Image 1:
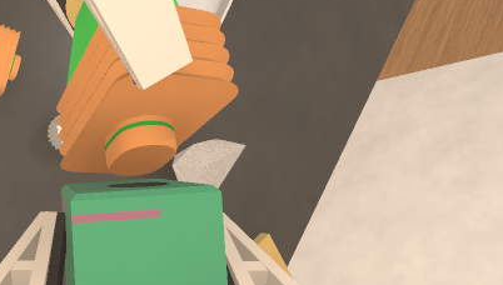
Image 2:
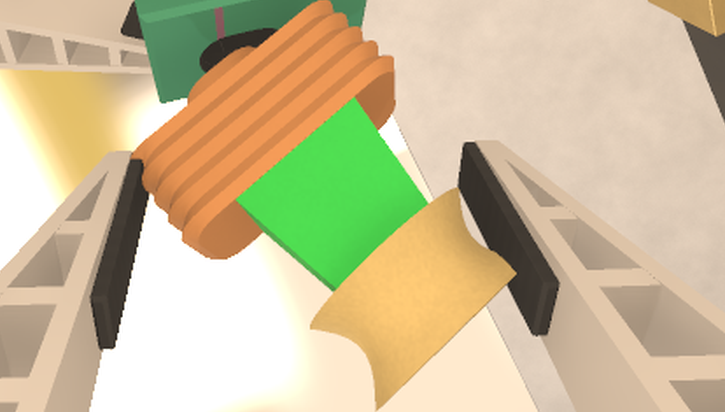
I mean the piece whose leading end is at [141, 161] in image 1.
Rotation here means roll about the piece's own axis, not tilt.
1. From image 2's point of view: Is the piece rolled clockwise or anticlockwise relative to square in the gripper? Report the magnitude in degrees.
anticlockwise, 14°
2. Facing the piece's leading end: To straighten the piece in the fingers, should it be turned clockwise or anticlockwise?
anticlockwise
